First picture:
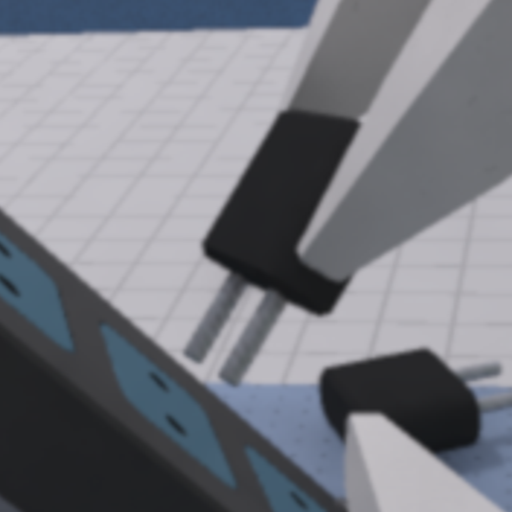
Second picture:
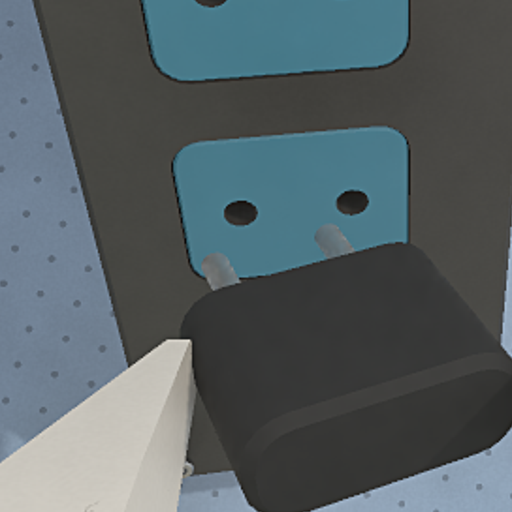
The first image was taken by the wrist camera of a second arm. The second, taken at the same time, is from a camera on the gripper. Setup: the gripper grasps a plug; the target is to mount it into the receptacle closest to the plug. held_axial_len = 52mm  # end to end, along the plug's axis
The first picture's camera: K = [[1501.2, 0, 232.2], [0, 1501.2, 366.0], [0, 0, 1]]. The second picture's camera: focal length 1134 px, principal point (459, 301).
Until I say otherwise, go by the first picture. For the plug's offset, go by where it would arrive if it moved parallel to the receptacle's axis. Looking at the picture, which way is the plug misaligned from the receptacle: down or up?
Down
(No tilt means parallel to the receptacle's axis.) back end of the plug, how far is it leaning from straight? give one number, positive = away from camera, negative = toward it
+9°
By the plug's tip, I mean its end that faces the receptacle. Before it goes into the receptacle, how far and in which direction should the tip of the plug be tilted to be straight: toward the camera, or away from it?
9° away from the camera
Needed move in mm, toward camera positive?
-5.2 mm
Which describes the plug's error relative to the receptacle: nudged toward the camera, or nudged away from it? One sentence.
It's nudged toward the camera.
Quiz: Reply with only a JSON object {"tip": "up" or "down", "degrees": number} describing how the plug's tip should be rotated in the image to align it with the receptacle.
{"tip": "up", "degrees": 15}
